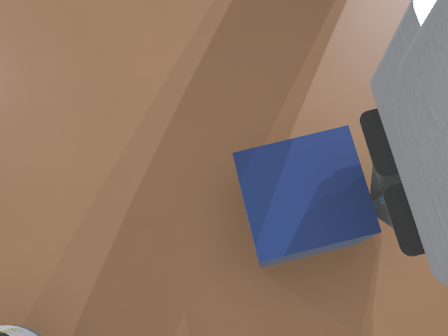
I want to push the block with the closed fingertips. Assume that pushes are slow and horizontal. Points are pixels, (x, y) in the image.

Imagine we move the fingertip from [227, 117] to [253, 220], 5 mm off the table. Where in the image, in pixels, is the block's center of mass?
[300, 202]

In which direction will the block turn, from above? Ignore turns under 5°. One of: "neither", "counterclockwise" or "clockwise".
counterclockwise
